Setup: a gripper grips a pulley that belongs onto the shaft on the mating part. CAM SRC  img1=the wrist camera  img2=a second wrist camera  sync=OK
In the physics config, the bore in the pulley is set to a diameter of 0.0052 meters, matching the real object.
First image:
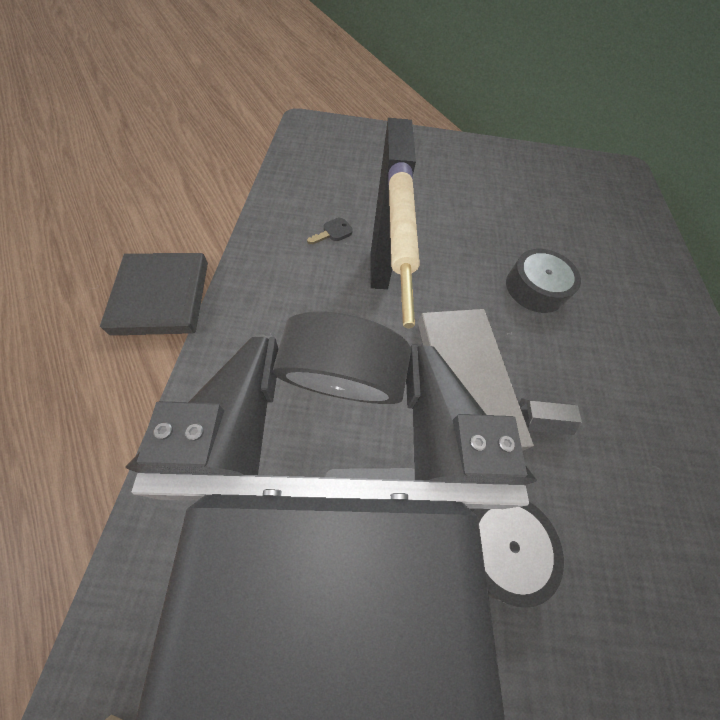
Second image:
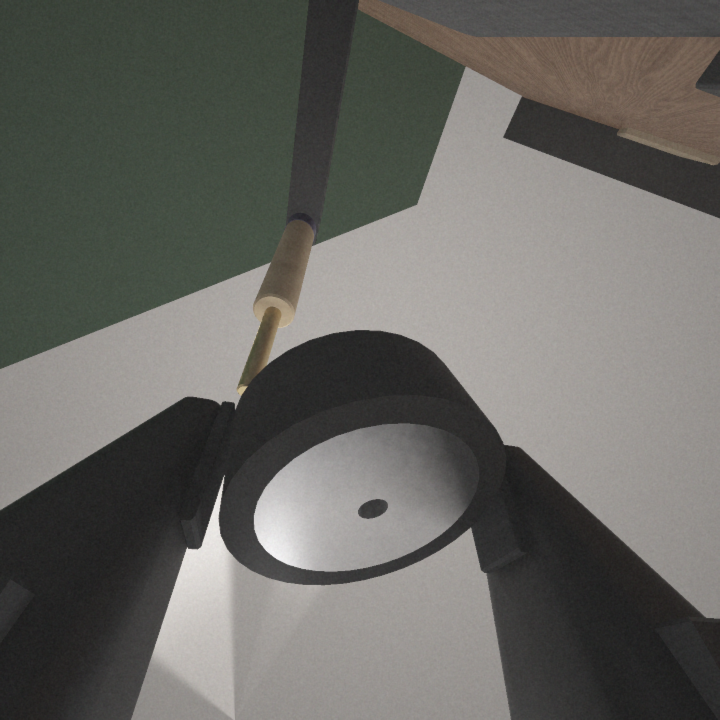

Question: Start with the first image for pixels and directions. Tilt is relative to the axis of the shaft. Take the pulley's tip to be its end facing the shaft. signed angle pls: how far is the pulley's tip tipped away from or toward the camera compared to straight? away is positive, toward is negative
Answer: -11.4°
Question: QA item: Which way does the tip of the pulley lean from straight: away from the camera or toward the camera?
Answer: The tip leans 11.4° toward the camera.
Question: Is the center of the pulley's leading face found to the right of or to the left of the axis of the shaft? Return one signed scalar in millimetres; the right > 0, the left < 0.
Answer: -23.2
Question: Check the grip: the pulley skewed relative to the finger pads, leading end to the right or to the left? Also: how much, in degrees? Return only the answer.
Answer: right, 9.6°
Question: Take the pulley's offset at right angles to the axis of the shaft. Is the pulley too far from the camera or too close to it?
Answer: Too close to the camera, by 1.3 mm.
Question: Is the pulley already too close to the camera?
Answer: Yes
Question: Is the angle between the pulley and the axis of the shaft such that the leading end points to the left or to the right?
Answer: right
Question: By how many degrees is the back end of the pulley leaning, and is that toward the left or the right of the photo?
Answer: 11.0°, toward the left.
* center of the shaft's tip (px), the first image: (408, 325)
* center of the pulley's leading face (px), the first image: (348, 338)
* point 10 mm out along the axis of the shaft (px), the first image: (410, 347)
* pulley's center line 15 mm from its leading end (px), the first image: (340, 376)
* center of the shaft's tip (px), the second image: (247, 392)
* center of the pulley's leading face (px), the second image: (350, 427)
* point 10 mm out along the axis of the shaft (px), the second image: (234, 430)
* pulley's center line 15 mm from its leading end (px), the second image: (367, 486)
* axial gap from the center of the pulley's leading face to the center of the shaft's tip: 6.4 mm
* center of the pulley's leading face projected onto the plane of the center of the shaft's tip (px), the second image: (351, 404)
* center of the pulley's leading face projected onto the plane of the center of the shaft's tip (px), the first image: (349, 324)
